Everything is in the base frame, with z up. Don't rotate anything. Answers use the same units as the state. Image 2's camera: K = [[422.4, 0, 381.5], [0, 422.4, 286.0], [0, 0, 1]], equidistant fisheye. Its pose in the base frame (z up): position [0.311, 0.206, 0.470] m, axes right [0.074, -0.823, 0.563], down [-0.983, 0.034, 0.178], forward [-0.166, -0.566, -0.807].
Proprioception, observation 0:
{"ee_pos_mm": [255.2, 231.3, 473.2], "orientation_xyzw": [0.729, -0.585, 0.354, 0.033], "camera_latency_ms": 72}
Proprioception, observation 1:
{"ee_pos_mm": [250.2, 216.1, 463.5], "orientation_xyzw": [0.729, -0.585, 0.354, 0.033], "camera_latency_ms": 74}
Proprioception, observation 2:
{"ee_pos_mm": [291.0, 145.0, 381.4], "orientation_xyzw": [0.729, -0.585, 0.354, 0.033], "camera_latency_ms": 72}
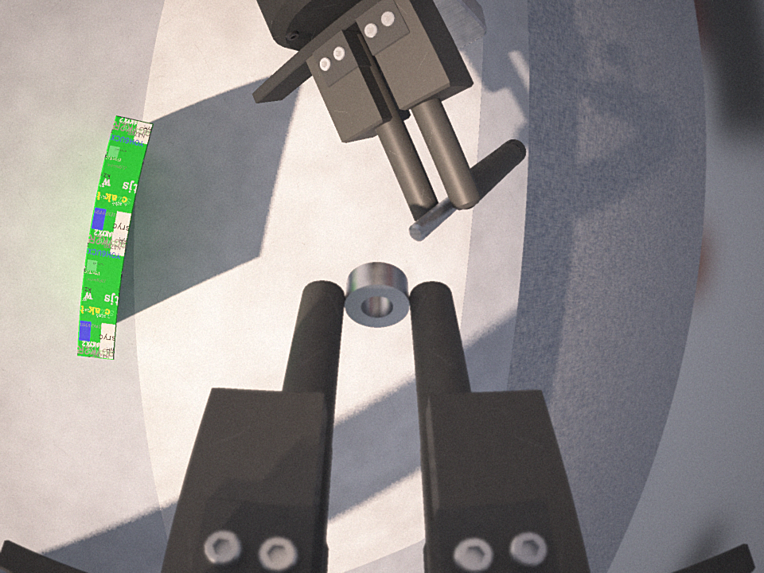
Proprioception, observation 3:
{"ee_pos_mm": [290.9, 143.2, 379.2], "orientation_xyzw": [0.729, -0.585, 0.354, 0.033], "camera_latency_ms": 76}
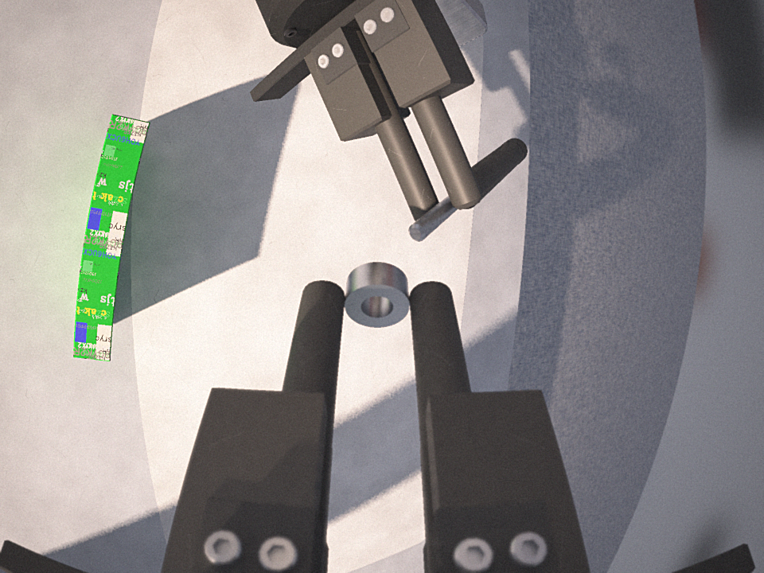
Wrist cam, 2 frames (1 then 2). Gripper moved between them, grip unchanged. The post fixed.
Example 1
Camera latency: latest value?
76 ms
